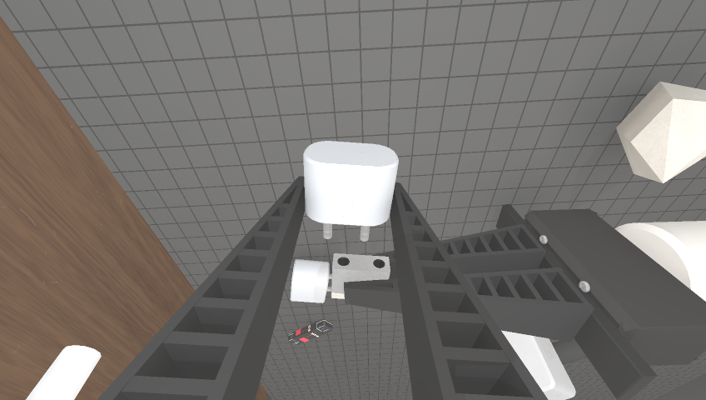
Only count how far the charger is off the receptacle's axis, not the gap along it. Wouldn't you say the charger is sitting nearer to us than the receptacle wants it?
No
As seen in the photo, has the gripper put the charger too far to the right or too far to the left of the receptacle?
It has put it too far to the left.
